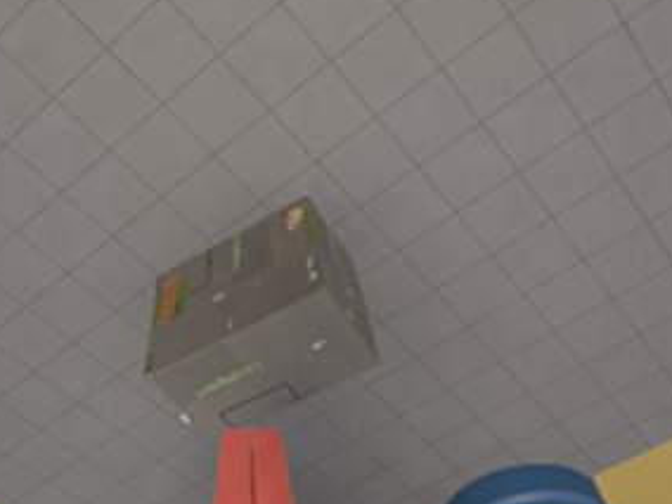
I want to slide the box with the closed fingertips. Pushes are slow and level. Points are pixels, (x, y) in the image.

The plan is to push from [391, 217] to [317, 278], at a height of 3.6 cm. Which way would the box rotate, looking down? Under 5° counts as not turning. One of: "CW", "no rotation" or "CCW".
no rotation
